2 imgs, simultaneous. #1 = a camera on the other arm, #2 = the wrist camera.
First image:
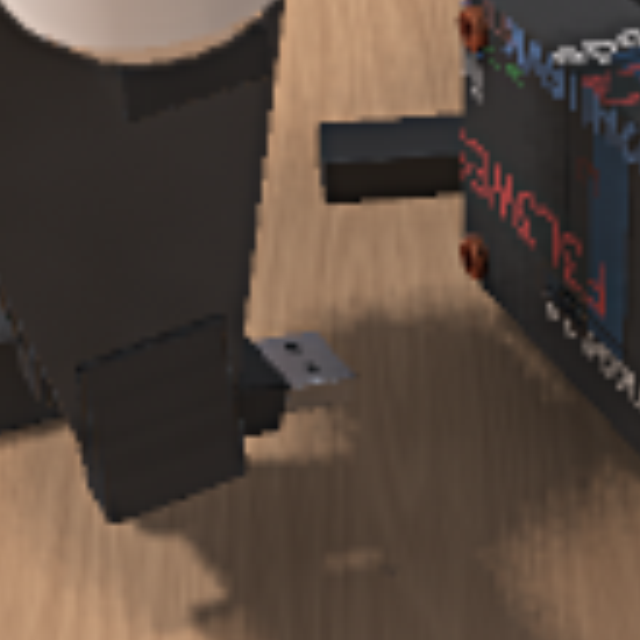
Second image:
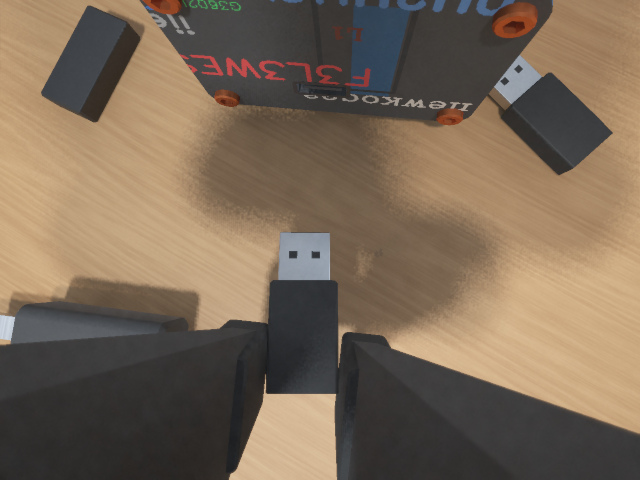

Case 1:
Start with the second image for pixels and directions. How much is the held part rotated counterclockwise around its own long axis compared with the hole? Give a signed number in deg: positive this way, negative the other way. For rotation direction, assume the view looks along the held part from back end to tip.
-3

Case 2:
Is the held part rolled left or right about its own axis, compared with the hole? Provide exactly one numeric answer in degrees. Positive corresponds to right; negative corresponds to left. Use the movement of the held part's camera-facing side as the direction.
3

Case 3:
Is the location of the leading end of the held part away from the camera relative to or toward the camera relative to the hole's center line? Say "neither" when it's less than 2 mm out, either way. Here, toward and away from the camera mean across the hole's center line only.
neither

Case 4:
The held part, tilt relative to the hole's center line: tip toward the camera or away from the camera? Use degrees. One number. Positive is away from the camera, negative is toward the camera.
13

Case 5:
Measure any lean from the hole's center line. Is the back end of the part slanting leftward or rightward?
It slants rightward.

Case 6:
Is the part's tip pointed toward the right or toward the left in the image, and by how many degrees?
Toward the left, 5°
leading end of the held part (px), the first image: (333, 366)
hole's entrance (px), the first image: (563, 298)
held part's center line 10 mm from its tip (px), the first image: (272, 376)
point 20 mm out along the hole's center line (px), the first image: (440, 334)
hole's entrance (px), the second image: (321, 89)
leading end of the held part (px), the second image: (305, 234)
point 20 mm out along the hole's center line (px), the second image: (312, 167)
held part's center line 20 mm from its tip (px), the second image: (303, 318)
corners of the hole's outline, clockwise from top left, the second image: (296, 83), (346, 87), (346, 96), (298, 92)
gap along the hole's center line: 36.7 mm
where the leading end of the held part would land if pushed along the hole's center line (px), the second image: (321, 89)
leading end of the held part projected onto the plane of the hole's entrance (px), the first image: (563, 298)

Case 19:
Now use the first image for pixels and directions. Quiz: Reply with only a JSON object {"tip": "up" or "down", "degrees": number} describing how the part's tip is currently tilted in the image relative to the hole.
{"tip": "down", "degrees": 6}
